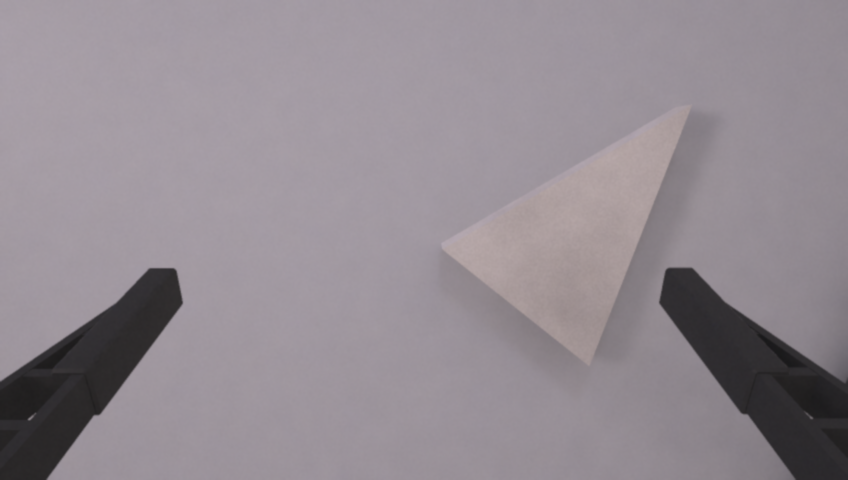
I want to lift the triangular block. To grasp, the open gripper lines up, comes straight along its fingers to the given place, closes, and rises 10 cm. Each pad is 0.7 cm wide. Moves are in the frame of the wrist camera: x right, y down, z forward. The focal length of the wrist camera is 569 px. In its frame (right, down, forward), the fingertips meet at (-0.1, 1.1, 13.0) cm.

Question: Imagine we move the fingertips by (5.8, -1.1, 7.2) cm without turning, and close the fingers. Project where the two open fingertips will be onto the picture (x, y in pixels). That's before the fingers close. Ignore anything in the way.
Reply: (431, 238) and (740, 238)

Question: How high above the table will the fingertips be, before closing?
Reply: 0.7 cm

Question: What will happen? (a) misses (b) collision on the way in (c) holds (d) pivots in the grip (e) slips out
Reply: c

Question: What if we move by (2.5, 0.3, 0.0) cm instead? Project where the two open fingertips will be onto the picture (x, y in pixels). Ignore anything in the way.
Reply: (291, 299) and (771, 299)

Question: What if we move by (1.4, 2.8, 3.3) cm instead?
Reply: (279, 374) and (662, 374)
